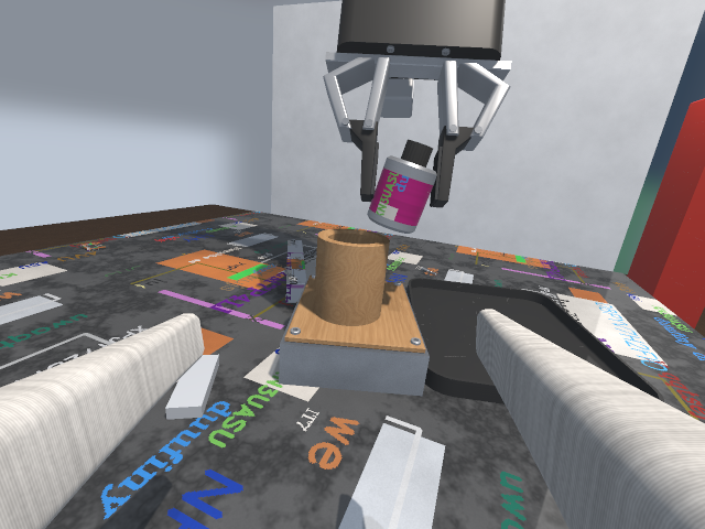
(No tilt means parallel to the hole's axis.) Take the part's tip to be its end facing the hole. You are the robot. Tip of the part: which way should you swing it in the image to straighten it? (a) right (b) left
a
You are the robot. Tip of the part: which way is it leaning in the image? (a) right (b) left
b
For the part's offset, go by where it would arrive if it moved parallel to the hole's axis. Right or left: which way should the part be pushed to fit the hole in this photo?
It should be pushed to the left.
